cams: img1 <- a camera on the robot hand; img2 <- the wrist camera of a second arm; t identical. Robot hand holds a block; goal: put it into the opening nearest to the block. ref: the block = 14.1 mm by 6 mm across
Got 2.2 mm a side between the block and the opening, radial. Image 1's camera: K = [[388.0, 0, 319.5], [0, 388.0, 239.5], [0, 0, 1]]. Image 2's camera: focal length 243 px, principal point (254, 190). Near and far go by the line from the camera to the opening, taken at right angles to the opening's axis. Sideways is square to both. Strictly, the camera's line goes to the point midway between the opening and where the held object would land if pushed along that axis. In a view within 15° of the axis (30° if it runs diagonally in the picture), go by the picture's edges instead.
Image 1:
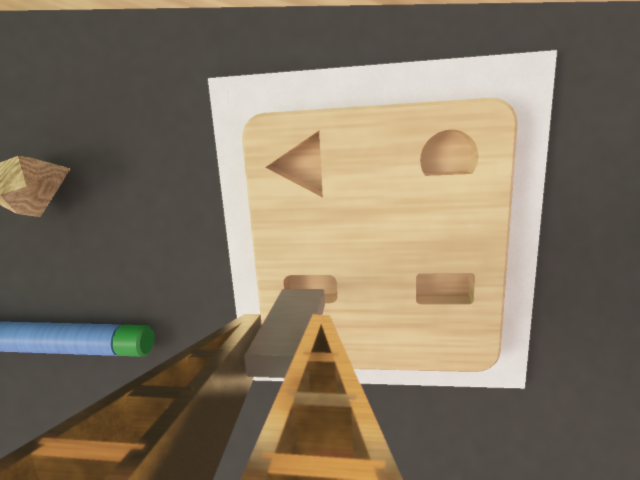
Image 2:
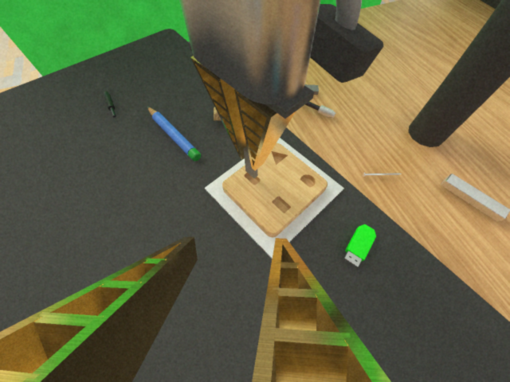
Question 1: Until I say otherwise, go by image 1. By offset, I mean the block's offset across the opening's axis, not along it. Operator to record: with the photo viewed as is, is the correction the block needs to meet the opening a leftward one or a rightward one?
Rightward
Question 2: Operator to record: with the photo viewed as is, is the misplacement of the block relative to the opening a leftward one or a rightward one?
Leftward
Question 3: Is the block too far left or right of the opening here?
left
